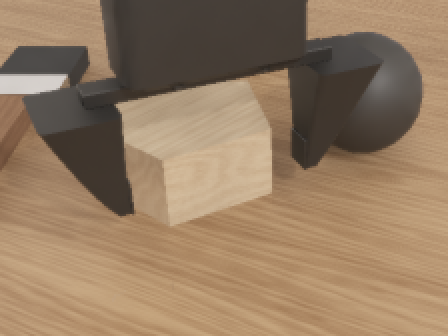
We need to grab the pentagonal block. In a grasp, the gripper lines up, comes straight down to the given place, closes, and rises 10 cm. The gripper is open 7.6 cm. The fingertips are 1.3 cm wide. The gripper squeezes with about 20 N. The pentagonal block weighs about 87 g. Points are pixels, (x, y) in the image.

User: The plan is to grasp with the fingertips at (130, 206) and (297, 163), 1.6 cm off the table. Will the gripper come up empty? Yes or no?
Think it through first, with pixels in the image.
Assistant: Way in: clear.
The fingers overlap it by 1.7 cm from their tips.
Width at the pads: 5.2 cm
Once gripped, the pads press on it about 20° from head-on.
Weight: about 87 g
Center of mass: (185, 144), 3.4 cm horizontally from the middle of where it's gripped
The pads can hold that.
Answer: No
